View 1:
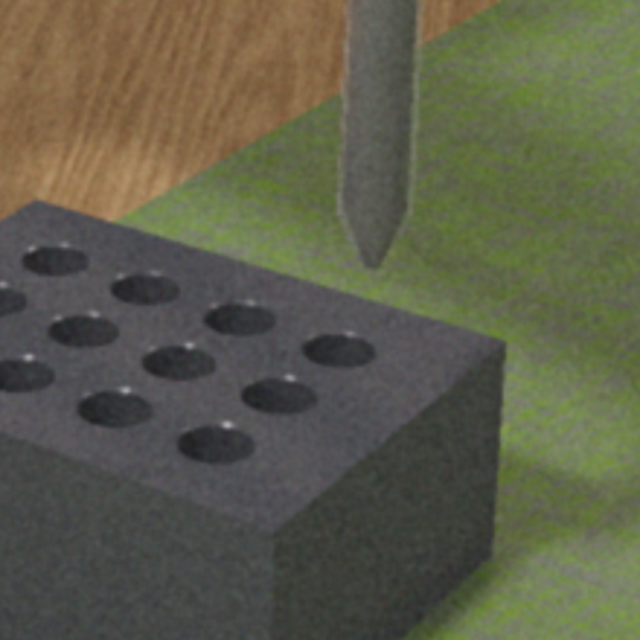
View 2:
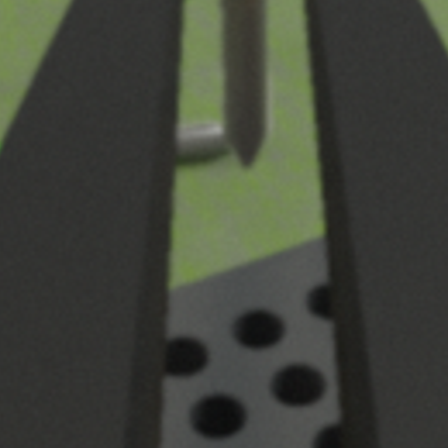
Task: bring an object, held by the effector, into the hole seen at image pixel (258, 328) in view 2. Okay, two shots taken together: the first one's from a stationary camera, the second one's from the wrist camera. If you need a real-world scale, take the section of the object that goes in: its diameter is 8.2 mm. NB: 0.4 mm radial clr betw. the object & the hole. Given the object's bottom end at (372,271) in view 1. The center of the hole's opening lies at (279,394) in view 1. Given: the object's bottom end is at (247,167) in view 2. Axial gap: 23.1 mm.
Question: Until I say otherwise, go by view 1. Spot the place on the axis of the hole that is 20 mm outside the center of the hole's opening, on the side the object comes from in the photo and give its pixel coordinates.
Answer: (283,245)

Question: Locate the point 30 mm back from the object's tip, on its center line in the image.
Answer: (383,26)

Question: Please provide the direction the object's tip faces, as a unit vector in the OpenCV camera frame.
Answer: [0.06, 0.91, 0.40]

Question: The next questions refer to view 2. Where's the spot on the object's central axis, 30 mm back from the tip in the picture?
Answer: (244,15)

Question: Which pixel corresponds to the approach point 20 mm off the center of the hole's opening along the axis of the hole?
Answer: (257,244)

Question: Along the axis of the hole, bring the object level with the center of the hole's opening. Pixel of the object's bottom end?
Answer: (248,265)

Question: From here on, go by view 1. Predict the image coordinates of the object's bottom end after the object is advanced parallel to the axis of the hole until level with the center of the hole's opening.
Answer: (364,449)

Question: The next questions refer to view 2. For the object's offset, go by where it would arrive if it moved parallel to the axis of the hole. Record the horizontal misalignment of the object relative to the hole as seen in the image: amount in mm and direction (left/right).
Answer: 1 mm left

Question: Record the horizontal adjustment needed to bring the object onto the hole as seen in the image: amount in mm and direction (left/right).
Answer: 1 mm right

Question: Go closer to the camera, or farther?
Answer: Closer.

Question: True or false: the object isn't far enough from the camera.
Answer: False
